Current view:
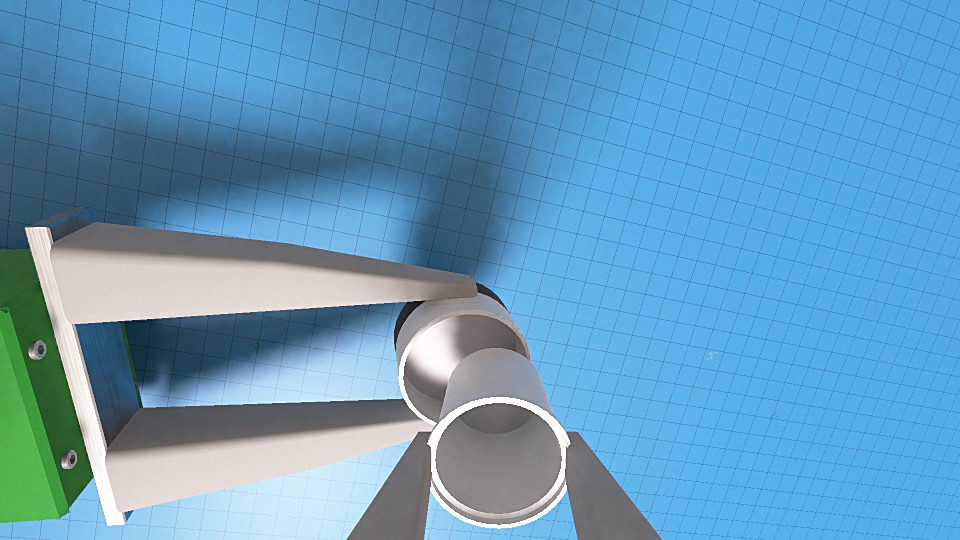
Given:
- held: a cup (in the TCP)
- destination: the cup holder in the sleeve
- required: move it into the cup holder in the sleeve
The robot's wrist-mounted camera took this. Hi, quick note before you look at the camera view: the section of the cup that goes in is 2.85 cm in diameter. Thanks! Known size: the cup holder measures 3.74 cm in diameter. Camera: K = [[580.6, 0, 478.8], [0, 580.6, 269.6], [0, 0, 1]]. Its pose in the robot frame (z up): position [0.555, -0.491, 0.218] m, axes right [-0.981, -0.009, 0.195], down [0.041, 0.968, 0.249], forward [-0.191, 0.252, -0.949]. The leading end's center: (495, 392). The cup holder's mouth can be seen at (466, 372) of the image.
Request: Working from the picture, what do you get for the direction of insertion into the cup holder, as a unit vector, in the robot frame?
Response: [0.00, -0.08, -1.00]
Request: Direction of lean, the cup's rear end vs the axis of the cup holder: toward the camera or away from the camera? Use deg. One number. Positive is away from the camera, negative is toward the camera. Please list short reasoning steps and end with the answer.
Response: Leading end at (495, 392)
30 mm back along its center line: (497, 449)
If it were straight, that would be at (521, 455)
The difference has a component of 12.4 px toward the camera
At about 3.29 px/mm, that's 12.4 / 3.29 = 3.8 mm
Its rear end leans asin(3.8 / 30) = 7° that way, so its leading end points away from the camera
Answer: -7
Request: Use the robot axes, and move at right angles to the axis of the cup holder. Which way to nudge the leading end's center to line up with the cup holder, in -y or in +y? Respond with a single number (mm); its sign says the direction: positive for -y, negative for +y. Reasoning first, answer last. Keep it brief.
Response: Move right ≈ -5.7 mm, along [-0.94, -0.34, 0.03]
Move away from the camera ≈ -8.1 mm, along [-0.34, 0.94, -0.07]
y: -5.7 × -0.34 + -8.1 × 0.94 = -5.7 mm
Answer: 5.7
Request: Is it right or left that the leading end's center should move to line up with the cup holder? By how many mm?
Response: 5.7 mm left
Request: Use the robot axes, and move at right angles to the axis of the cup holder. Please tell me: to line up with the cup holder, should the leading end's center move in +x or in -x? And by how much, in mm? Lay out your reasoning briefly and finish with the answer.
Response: Move right ≈ -5.7 mm, along [-0.94, -0.34, 0.03]
Move away from the camera ≈ -8.1 mm, along [-0.34, 0.94, -0.07]
x: -5.7 × -0.94 + -8.1 × -0.34 = 8.1 mm
Answer: 8.1 mm +x
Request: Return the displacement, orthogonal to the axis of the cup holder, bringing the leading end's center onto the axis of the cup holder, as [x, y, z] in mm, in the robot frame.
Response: [8.1, -5.6, 0.4]
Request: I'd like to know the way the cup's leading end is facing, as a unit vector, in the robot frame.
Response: [-0.20, -0.01, -0.98]
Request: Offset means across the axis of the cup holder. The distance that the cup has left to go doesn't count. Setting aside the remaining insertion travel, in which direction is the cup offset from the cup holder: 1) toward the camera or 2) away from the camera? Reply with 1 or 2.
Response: 2
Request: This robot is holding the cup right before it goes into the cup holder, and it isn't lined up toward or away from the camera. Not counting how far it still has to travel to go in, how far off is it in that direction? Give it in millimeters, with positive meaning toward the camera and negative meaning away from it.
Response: -8.1 mm
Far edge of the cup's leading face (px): (509, 433)
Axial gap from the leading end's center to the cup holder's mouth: 3.1 mm
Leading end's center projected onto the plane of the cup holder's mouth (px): (492, 387)
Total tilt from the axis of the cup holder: 12°
